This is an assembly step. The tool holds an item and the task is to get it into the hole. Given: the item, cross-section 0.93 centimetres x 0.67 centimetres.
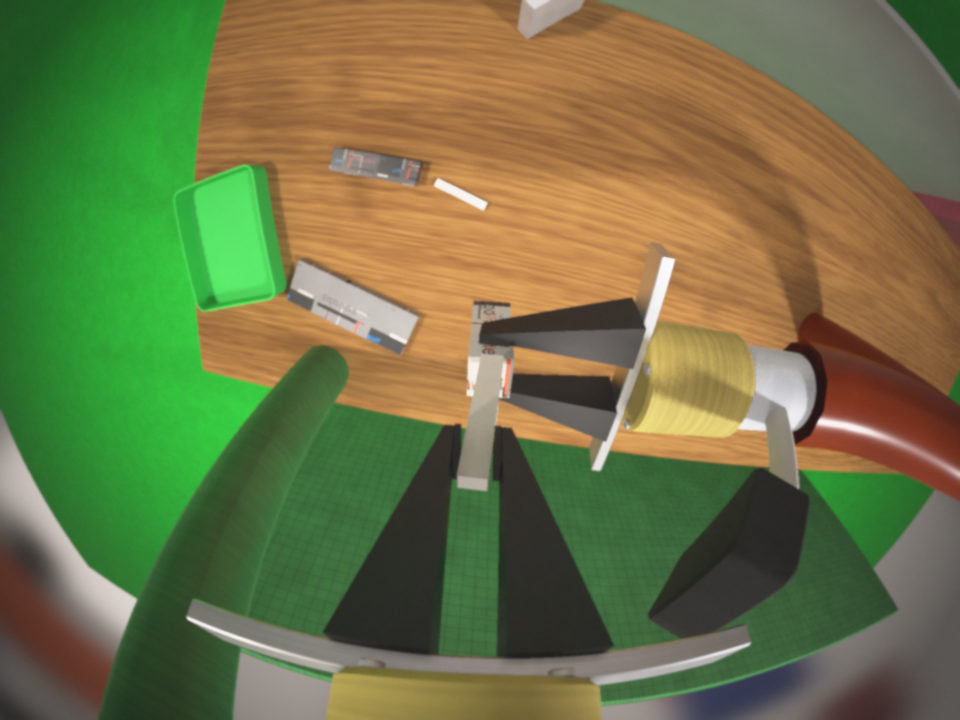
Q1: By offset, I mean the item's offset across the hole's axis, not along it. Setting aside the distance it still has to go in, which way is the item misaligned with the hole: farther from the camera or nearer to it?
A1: Nearer
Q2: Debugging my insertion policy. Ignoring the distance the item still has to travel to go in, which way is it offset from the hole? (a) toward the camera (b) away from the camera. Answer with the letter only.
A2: a
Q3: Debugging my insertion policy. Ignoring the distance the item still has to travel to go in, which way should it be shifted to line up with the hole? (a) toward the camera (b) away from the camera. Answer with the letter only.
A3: b
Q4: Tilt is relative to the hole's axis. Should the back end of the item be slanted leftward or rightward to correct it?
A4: It should be slanted rightward.
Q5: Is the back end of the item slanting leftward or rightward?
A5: It slants leftward.
